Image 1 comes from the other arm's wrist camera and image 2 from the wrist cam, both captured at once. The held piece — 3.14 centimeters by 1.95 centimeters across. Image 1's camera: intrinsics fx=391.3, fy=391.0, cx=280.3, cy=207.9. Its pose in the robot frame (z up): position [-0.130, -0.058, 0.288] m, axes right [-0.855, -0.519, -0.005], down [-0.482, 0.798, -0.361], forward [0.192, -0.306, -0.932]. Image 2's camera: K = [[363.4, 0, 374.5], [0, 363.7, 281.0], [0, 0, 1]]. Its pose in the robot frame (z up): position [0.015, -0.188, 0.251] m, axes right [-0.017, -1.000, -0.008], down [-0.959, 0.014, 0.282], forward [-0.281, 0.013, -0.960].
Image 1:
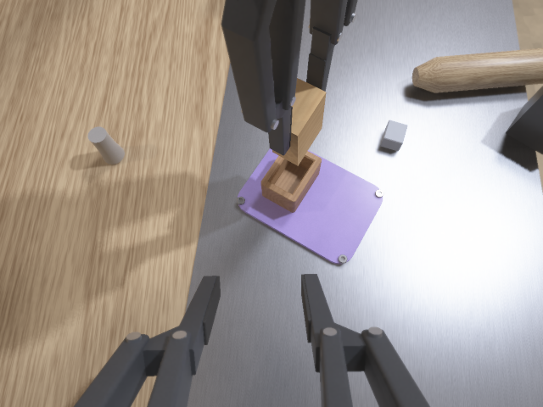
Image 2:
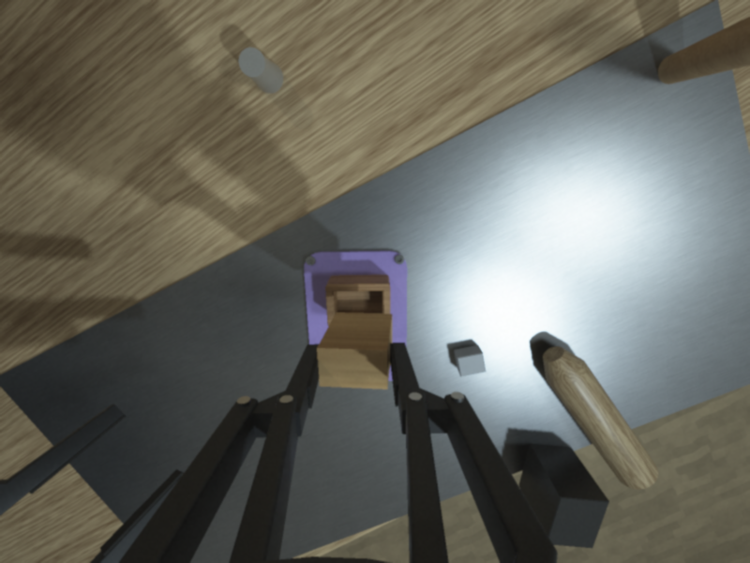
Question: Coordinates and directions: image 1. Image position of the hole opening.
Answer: (291, 170)
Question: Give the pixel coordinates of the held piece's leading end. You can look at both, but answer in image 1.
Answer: (297, 140)
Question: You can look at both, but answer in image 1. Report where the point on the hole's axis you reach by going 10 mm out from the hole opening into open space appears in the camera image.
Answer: (291, 164)
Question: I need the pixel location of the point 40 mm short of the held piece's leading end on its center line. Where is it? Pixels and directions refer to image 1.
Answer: (297, 108)
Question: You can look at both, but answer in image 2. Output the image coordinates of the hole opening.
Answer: (358, 306)
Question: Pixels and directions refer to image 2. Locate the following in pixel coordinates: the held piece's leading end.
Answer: (364, 329)
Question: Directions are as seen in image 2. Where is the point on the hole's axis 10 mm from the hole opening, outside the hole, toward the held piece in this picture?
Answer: (357, 311)
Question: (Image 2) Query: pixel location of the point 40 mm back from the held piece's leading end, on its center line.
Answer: (353, 365)
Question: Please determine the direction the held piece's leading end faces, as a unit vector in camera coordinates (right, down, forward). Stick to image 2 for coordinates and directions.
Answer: [0.10, -0.29, 0.95]
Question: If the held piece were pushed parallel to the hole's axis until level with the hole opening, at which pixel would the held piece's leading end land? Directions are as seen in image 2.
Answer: (366, 306)
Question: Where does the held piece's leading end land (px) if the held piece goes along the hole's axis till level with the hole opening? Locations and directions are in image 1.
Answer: (295, 165)
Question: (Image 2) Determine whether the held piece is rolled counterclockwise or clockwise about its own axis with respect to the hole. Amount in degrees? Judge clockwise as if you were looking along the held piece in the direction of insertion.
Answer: Clockwise, 0.2°
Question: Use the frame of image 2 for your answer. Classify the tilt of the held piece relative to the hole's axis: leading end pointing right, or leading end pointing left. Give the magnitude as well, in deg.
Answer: Right, 5.1°
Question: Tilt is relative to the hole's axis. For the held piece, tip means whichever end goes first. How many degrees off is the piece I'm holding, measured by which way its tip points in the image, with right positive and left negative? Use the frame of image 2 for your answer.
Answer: 5.1°
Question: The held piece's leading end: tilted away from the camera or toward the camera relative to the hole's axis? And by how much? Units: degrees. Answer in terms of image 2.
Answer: Toward, 1.3°
